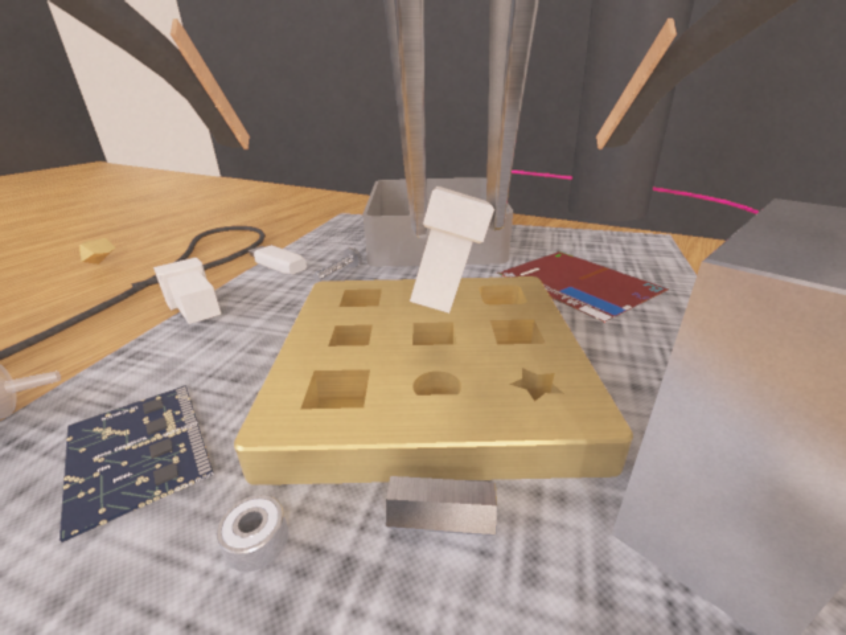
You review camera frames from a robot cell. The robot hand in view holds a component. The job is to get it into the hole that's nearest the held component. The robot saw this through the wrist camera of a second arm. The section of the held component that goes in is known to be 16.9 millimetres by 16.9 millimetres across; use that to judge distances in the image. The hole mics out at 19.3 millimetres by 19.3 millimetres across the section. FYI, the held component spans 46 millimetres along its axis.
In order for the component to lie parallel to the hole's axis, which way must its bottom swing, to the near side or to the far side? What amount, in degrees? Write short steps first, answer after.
If it were straight, the component would be seen about 63° from end-on
It's seen about 72° from end-on
Its top leans 72 - 63 = 9° to the far side, so its bottom points to the near side
Answer: Far side, 9 degrees

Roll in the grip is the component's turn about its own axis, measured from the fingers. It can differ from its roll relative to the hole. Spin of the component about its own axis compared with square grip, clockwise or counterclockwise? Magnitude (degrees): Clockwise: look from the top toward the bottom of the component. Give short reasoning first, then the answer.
Across its bottom, its midline runs from [411, 295] to [449, 306]
Square in the fingers, that would run from [412, 297] to [448, 304]
So it's rolled about 17° clockwise
Answer: Clockwise, 17 degrees

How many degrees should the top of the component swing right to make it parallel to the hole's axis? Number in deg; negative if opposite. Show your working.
Bottom at [430, 300]
30 mm back along its center line: [451, 234]
If it were straight, that would be at [429, 233]
The difference has a component of 21.8 px right
At about 2.48 px/mm, that's 21.8 / 2.48 = 8.8 mm
Its top leans asin(8.8 / 30) = 17° that way, so its bottom points left
Answer: -17

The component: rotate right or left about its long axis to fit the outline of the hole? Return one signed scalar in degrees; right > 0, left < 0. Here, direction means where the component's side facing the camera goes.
5
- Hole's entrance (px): [433, 333]
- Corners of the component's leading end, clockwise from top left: [413, 289], [449, 300], [449, 312], [410, 301]
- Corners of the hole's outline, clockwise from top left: [412, 323], [453, 322], [456, 344], [412, 345]
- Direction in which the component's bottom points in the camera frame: [-0.28, 0.90, 0.34]
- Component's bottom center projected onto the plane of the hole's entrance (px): [431, 334]
